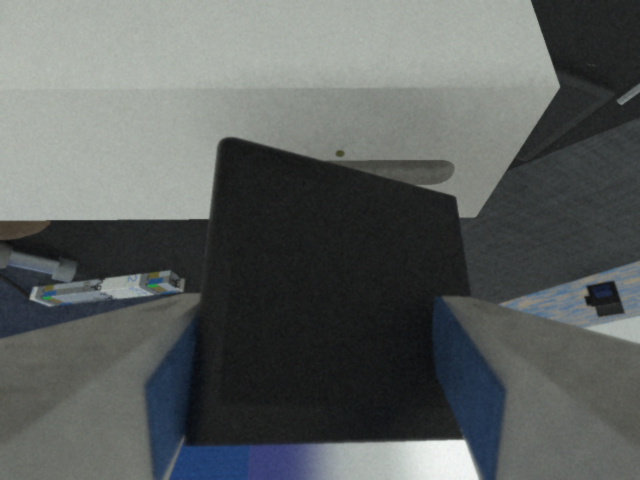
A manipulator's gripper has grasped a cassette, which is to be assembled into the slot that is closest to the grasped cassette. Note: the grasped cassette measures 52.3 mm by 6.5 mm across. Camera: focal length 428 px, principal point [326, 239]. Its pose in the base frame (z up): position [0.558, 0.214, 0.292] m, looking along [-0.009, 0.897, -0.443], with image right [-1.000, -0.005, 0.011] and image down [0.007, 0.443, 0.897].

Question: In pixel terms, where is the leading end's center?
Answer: [349, 177]
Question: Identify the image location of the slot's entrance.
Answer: [338, 173]
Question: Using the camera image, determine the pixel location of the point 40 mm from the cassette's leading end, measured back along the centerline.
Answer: [357, 388]
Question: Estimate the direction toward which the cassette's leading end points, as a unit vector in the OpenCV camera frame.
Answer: [-0.01, -0.91, 0.41]
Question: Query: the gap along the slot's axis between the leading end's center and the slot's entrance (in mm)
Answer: 12 mm
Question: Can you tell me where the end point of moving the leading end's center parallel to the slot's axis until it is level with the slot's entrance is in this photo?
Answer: [347, 130]
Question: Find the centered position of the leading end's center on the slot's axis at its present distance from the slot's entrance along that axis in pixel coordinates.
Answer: [340, 215]
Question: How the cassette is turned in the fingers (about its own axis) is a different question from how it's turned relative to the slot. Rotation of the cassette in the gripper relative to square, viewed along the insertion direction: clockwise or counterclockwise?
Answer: Clockwise
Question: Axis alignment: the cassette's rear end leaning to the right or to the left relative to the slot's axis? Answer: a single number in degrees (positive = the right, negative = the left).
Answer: -0.1
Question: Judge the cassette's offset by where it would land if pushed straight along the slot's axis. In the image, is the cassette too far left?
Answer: No
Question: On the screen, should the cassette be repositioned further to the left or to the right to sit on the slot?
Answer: It should be repositioned further to the left.
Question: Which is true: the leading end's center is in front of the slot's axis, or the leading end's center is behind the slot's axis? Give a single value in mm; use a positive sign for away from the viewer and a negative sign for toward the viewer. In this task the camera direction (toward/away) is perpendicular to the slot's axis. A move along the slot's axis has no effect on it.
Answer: -15
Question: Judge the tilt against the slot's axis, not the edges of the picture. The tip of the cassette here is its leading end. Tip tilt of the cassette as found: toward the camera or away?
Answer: As found, the tip is tilted 2.1° toward the camera.
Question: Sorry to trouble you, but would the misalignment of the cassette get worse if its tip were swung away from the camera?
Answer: No
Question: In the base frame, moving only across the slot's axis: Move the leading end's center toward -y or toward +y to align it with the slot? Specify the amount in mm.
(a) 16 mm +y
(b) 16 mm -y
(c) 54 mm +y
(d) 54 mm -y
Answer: a
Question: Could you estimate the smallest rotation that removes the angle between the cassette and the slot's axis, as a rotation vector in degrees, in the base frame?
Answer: [2, 0, 0]
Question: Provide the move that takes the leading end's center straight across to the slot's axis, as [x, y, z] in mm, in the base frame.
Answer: [1.3, 15.6, 0.0]
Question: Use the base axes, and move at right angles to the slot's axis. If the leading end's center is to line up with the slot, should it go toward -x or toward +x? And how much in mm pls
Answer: +x, 1 mm
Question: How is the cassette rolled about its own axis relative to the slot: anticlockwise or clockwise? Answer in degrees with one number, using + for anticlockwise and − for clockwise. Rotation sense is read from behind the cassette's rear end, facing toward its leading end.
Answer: -25.4
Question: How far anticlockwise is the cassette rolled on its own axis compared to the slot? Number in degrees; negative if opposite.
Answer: -25.4
